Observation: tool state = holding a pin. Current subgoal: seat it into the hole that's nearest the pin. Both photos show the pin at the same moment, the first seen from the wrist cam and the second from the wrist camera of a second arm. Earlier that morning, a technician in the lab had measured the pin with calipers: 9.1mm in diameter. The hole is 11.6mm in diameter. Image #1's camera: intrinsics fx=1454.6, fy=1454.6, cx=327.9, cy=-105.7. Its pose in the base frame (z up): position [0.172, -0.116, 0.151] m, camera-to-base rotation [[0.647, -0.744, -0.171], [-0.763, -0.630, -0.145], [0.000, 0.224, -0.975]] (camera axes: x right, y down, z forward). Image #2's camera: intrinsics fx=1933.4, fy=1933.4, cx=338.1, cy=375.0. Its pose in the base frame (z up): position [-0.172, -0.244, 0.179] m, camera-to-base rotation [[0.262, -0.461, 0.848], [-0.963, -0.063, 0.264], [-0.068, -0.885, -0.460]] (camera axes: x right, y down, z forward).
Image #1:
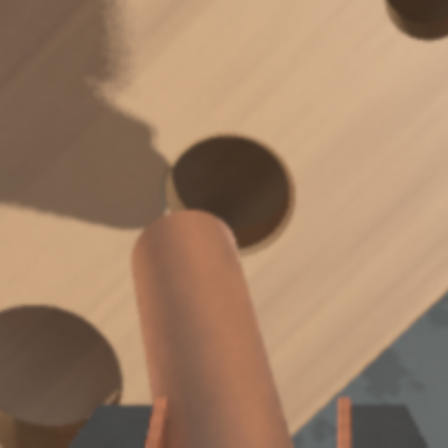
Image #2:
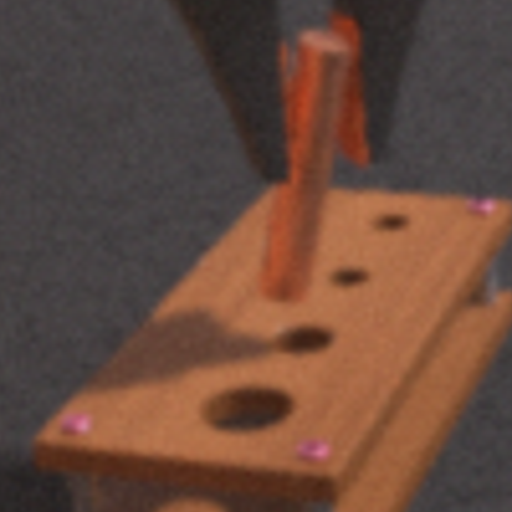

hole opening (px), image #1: [227, 195]
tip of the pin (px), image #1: [184, 257]
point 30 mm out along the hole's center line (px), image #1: [199, 371]
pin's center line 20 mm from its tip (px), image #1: [216, 405]
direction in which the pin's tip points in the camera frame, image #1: [-0.21, -0.31, 0.93]
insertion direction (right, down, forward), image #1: [0.00, -0.22, 0.97]
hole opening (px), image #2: [301, 338]
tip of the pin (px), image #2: [283, 291]
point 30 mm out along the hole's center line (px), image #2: [287, 182]
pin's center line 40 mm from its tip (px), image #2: [319, 75]
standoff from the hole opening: 10.4 mm
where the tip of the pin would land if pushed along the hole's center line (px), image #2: [287, 344]
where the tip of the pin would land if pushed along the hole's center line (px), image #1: [194, 205]

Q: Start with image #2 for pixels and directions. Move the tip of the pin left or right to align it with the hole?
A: right

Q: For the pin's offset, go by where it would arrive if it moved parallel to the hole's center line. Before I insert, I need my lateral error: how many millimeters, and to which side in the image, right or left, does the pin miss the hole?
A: 2.5 mm, left

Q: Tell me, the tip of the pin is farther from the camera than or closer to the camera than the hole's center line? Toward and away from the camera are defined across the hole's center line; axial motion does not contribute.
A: closer

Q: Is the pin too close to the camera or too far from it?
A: Too close
